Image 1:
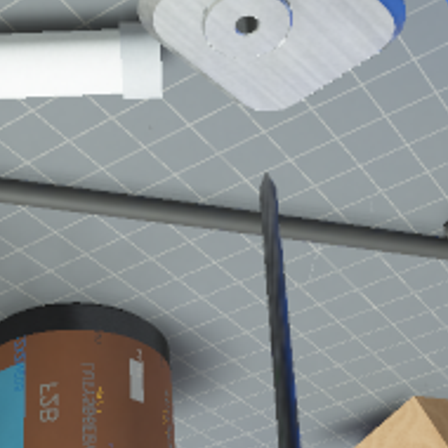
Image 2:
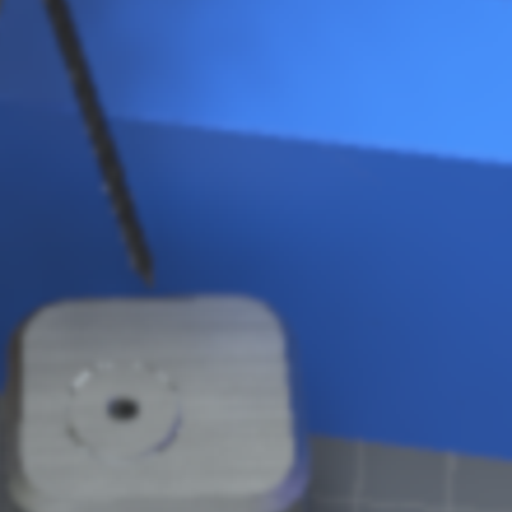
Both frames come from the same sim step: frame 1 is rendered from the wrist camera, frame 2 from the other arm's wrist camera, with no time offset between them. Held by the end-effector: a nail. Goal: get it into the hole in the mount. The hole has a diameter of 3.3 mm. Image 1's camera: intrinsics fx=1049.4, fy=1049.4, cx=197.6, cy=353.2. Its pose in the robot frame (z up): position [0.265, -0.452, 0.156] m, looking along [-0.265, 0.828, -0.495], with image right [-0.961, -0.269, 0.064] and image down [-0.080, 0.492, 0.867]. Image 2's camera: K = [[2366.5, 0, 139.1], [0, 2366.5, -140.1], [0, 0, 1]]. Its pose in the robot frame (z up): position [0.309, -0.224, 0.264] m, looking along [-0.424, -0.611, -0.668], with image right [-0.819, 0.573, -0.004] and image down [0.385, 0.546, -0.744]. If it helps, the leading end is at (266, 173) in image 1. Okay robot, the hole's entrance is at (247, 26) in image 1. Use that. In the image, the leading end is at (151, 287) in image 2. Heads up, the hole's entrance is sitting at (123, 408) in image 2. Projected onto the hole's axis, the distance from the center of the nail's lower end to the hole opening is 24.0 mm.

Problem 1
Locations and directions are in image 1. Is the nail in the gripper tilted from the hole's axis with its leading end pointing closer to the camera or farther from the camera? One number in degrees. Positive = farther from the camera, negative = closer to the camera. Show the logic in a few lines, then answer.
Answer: Leading end at (266, 173)
30 mm back along its center line: (279, 329)
If it were straight, that would be at (290, 368)
The difference has a component of 32.5 px closer to the camera
At about 4.19 px/mm, that's 32.5 / 4.19 = 7.8 mm
Its tail end leans asin(7.8 / 30) = 15° that way, so its leading end points farther from the camera
=> 15
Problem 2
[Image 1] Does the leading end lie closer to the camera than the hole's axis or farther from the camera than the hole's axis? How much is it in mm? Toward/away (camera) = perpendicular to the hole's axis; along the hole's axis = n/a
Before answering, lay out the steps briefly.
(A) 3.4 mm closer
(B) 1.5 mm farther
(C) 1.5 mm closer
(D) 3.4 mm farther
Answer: Image 1: leading end at (266, 173), hole at (247, 26)
Image 2: leading end at (151, 287), hole at (123, 408)
Let g be the gap along the axis, d the offset away from image 1's camera, and s the offset to the right in image 1
s ≈ 0.1 mm
In image 1 it looks 19.1 mm out along the axis: 0.69 g + 0.73 d = 19.1
In image 2 it looks 12.3 mm out along the axis: 0.57 g - 0.44 d + 0.69 s = 12.3
Solving: g = 24.1 mm, d = 3.4 mm
=> D
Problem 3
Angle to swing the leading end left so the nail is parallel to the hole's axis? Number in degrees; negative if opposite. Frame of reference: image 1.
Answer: 1
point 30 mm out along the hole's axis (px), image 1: (267, 192)
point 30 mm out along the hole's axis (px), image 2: (121, 237)
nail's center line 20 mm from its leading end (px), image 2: (104, 148)
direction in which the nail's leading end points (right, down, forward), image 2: [0.24, 0.80, 0.56]
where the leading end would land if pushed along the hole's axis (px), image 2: (151, 421)
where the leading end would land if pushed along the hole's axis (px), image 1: (250, 44)
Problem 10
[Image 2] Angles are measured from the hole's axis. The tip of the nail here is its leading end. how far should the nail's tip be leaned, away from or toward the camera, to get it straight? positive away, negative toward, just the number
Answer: +7°
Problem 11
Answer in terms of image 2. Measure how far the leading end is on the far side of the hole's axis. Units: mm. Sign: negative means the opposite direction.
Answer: -1.8
